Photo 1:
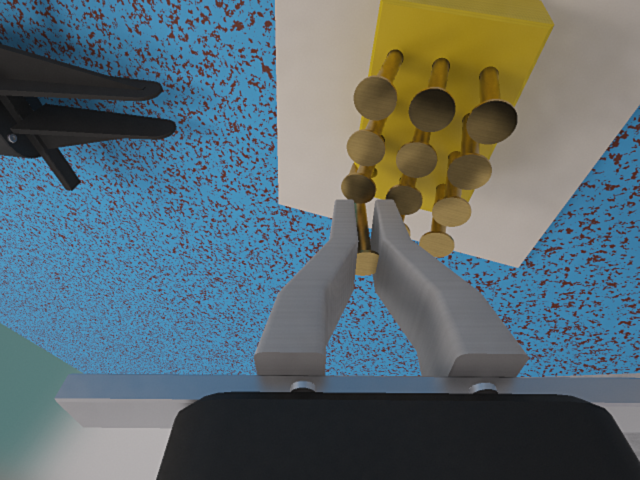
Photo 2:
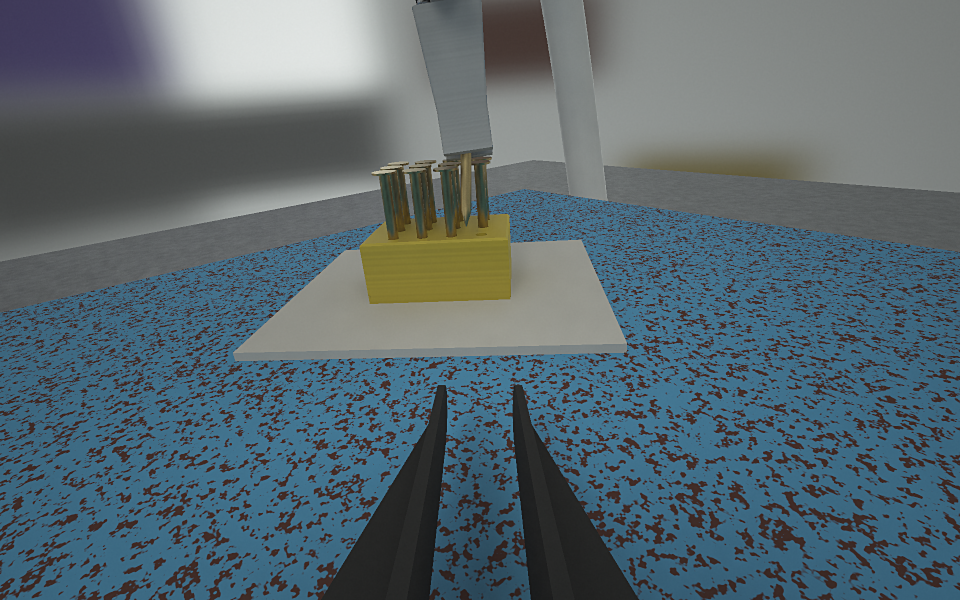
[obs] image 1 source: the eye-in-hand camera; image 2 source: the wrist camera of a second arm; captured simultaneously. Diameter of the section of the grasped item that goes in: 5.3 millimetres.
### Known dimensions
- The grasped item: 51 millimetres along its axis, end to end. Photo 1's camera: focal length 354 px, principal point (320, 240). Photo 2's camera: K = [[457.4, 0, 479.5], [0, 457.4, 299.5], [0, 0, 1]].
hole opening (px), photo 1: (371, 172)
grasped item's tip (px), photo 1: (353, 163)
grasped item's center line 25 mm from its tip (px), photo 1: (358, 206)
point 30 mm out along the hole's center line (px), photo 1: (354, 216)
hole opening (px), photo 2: (481, 234)
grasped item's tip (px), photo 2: (466, 226)
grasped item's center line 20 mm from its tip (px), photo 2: (466, 184)
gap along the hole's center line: 6 mm
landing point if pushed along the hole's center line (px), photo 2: (467, 238)
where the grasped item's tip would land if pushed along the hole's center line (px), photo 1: (357, 155)
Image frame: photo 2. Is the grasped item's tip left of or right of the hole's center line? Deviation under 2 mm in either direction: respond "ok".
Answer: left
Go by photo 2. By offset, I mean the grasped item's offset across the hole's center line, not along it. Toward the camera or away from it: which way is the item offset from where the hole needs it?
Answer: Toward
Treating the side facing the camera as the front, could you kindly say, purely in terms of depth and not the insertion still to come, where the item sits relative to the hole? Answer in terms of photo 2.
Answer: In front of it
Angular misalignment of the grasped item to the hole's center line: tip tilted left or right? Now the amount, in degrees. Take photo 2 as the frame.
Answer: 4 degrees left
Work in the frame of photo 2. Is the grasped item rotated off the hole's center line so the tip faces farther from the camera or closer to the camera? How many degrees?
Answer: 18 degrees closer
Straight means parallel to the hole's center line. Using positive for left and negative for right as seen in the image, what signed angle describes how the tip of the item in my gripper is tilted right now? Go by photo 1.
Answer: 18°
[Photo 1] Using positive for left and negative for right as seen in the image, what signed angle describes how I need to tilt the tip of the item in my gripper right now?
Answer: -18°
